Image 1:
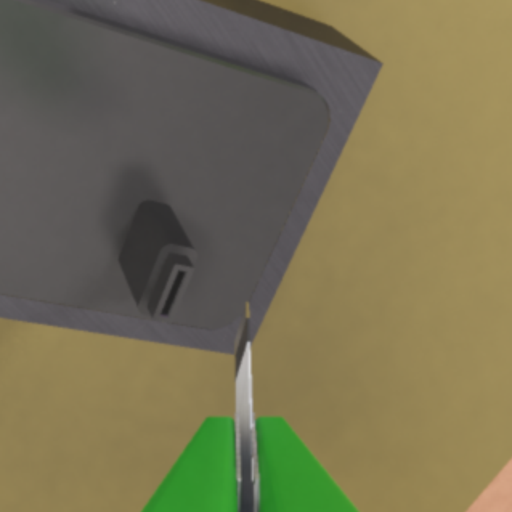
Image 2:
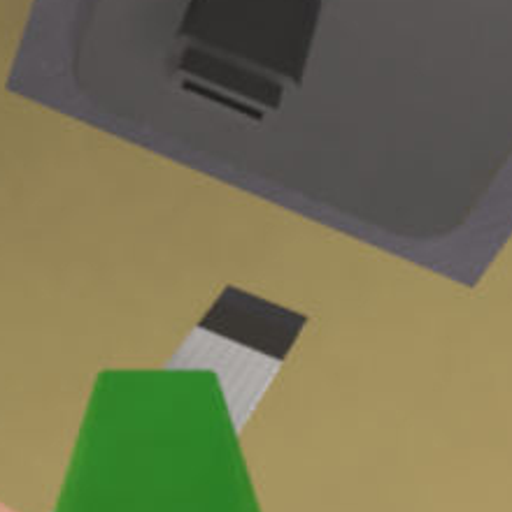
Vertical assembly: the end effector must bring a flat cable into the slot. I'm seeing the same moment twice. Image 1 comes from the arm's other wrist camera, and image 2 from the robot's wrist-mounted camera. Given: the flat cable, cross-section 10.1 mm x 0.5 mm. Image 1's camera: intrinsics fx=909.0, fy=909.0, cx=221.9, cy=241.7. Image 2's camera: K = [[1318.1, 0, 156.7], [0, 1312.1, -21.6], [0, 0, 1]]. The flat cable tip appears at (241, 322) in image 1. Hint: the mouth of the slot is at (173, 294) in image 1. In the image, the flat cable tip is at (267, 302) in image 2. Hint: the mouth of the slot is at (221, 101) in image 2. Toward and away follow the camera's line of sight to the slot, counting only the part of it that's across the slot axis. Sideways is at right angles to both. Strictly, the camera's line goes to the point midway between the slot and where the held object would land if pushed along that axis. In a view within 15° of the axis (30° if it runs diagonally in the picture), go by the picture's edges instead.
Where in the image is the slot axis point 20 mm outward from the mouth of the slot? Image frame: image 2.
(186, 201)
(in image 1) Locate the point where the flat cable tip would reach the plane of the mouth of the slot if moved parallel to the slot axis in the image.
(196, 243)
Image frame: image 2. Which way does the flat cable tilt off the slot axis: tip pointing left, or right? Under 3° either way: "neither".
right
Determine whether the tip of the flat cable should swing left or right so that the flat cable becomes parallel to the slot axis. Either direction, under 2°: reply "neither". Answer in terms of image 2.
left
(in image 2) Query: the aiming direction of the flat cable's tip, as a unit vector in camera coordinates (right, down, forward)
[0.40, -0.25, 0.88]
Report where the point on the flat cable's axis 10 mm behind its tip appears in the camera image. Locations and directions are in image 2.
(237, 344)
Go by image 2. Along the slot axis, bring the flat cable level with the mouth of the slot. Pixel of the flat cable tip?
(308, 141)
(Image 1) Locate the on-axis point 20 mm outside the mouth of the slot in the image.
(199, 348)
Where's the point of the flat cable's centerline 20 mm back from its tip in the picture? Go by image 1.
(243, 406)
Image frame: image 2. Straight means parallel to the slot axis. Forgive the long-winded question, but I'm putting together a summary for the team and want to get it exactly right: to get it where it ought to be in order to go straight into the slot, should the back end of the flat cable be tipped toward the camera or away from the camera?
Away
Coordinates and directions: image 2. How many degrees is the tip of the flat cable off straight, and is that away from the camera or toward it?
15°, away from the camera
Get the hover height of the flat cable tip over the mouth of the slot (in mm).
29 mm
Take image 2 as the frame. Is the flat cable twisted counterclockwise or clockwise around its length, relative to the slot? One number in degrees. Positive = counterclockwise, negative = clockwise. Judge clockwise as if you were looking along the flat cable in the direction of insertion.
12
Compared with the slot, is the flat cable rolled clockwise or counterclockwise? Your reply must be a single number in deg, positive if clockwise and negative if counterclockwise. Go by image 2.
-12
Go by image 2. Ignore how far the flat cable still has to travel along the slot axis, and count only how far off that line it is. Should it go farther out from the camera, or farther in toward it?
Farther in toward the camera, 2 mm.
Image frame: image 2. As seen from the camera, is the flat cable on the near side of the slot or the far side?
far
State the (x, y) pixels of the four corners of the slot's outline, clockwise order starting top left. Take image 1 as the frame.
(179, 271), (186, 272), (167, 316), (160, 315)
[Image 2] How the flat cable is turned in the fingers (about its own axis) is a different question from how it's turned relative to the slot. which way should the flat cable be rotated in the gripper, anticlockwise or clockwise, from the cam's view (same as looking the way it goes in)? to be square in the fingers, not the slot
anticlockwise
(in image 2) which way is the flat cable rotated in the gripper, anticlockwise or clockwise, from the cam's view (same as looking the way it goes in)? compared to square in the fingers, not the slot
clockwise
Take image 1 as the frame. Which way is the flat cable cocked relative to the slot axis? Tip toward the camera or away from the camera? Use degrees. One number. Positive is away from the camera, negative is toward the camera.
-1
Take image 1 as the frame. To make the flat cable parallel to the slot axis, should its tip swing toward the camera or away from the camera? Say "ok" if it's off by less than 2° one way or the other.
ok
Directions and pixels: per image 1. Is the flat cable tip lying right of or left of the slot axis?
right
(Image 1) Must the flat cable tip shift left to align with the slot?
yes
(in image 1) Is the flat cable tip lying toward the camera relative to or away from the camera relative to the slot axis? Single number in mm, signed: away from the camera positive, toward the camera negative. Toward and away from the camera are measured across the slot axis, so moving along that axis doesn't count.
-9
